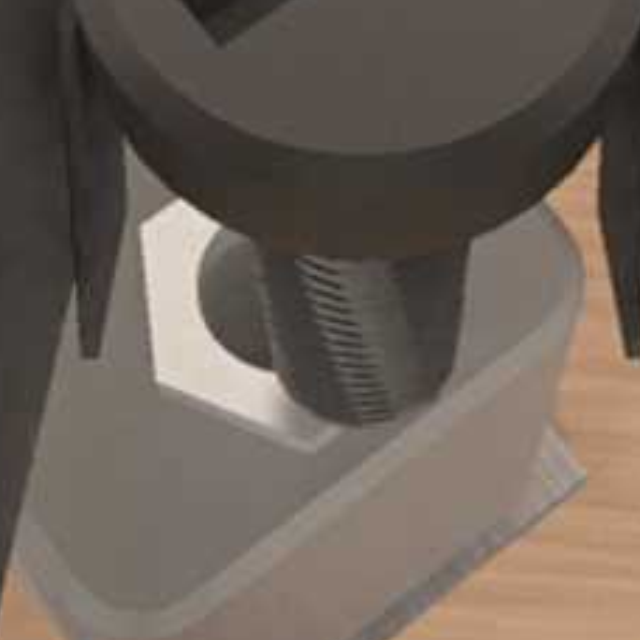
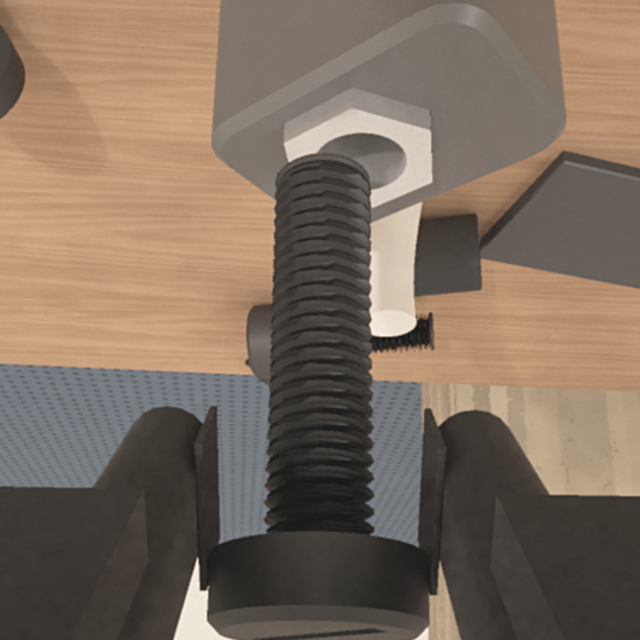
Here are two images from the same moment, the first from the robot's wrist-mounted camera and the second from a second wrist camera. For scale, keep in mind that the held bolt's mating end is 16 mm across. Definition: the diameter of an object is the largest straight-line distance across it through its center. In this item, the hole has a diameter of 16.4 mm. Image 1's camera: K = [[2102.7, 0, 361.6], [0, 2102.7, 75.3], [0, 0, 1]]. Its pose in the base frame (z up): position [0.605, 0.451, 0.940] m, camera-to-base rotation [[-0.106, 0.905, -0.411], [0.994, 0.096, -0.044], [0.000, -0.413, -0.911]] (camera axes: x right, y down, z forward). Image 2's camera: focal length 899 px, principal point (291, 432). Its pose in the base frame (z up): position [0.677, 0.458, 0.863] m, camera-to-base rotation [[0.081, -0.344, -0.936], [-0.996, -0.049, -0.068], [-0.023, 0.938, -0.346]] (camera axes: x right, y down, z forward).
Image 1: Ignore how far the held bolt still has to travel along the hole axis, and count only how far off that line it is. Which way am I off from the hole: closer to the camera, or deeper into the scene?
Closer to the camera.

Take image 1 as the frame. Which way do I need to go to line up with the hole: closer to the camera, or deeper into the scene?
Deeper into the scene.

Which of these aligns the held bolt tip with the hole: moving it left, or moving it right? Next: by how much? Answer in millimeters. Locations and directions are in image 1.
left, 6.0 mm

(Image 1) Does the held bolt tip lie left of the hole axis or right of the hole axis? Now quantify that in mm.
right, 6.0 mm

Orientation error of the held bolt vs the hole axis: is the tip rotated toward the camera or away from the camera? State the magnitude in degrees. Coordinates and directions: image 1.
0.0°

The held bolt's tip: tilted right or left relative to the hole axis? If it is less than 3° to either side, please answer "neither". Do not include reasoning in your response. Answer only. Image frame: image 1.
neither

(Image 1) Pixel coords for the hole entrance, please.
(288, 283)

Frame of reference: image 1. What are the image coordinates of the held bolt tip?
(362, 340)

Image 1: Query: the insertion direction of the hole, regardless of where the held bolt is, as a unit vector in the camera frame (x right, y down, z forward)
[0.00, 0.41, 0.91]

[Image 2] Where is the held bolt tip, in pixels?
(323, 180)

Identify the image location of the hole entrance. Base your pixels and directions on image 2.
(360, 163)

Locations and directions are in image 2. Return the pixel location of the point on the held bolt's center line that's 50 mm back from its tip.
(319, 471)

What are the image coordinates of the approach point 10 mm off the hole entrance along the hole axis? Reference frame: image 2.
(360, 211)

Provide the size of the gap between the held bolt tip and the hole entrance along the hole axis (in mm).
9.6 mm

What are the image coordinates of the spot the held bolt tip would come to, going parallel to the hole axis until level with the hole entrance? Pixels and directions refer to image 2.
(323, 132)

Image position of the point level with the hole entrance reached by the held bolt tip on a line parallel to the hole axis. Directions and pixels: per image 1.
(362, 373)

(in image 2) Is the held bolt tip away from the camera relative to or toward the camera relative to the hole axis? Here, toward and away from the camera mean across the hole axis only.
toward
